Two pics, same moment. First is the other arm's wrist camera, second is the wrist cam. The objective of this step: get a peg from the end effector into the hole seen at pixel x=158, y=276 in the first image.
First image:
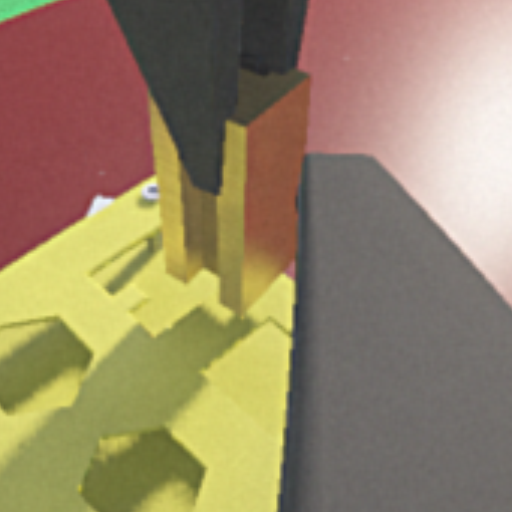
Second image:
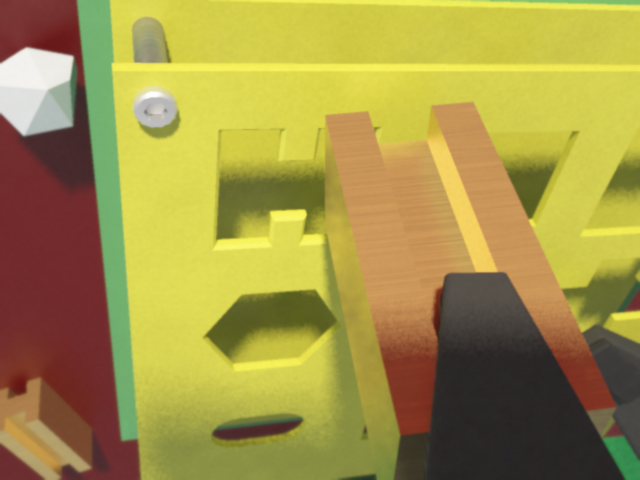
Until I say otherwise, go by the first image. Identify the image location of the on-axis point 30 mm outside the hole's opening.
(157, 184)
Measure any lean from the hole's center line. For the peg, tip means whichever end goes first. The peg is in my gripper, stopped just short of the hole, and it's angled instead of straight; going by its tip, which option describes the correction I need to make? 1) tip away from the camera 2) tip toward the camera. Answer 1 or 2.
1
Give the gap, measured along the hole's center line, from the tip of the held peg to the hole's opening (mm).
6.9 mm
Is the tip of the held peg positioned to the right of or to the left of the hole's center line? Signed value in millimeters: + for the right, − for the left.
17.0
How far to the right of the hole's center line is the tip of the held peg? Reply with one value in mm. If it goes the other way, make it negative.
17.0
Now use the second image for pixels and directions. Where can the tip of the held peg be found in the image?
(394, 165)
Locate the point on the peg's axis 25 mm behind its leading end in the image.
(434, 290)
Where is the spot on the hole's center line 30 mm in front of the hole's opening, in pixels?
(333, 335)
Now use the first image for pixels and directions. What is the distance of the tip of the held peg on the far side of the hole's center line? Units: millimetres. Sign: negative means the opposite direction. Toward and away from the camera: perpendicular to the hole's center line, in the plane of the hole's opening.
-1.8
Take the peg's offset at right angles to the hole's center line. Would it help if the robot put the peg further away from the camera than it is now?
Yes
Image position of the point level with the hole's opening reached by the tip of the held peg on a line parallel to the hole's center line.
(229, 285)
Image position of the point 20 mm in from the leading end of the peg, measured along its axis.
(231, 201)
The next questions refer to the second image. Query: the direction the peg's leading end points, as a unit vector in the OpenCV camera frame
[-0.14, -0.72, 0.68]
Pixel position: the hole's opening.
(293, 191)
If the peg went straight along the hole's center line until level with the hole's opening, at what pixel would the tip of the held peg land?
(382, 137)
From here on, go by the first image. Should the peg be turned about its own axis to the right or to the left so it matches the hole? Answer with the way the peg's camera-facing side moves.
left
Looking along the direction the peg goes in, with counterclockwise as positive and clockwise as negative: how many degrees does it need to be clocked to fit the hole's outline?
-8°
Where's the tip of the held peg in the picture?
(231, 266)
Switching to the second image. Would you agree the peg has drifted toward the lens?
Yes
